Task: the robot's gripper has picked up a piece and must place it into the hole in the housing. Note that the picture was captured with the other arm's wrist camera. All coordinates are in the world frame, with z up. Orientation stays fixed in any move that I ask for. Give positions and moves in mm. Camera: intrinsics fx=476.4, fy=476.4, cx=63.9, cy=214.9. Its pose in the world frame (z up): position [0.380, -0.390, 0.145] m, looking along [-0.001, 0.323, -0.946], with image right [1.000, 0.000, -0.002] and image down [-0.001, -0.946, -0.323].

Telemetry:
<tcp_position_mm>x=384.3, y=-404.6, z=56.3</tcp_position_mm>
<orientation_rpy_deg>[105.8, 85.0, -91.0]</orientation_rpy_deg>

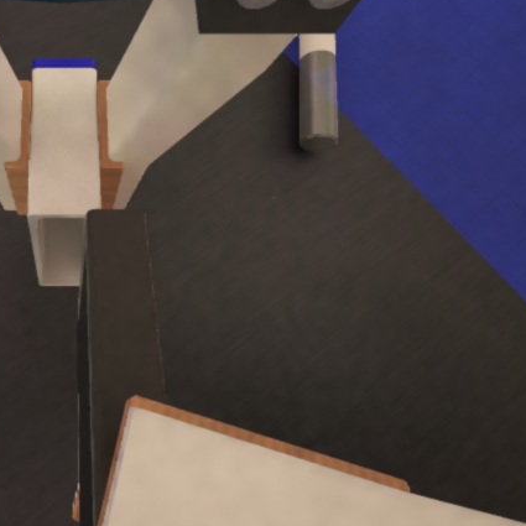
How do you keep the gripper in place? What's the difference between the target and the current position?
x=0.0, y=0.0, z=0.0

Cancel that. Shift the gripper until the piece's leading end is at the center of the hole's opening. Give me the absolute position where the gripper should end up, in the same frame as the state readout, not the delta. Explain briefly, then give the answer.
Now at x=384.3, y=-404.6, z=56.3
Move by x=-8.4, y=8.1, z=-18.6
x: 384.3 - 8.4 = 375.9
y: -404.6 + 8.1 = -396.5
z: 56.3 - 18.6 = 37.7
Answer: x=375.9, y=-396.5, z=37.7
